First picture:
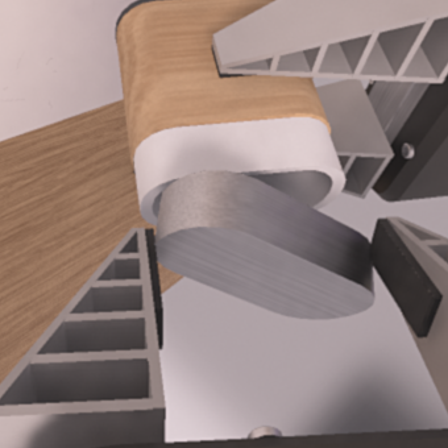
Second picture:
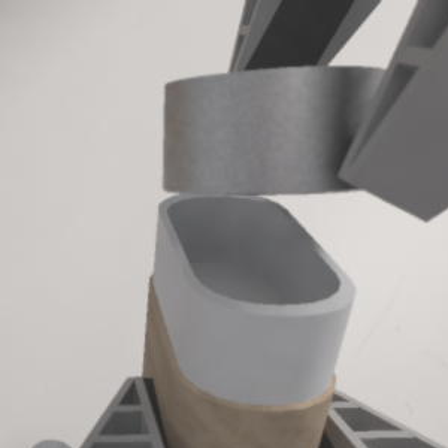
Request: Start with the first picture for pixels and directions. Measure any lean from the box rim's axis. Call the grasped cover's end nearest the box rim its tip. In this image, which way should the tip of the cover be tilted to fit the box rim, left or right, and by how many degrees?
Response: Left, 15 degrees

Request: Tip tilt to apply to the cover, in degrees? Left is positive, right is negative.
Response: +15°

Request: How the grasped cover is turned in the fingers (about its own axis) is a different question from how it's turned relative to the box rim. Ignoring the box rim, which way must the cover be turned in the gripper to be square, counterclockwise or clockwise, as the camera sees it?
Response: It must be turned counterclockwise in the gripper.

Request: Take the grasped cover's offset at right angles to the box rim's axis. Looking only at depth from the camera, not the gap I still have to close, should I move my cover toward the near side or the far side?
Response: Toward the far side.

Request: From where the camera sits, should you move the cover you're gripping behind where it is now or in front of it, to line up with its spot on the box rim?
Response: Behind

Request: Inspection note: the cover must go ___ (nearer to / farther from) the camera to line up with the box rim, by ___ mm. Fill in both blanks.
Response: Farther from, 4 mm

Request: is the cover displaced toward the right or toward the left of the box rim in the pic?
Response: toward the right

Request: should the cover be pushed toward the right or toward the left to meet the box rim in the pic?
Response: toward the left

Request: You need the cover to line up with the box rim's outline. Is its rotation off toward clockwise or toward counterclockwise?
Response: It's off toward clockwise.
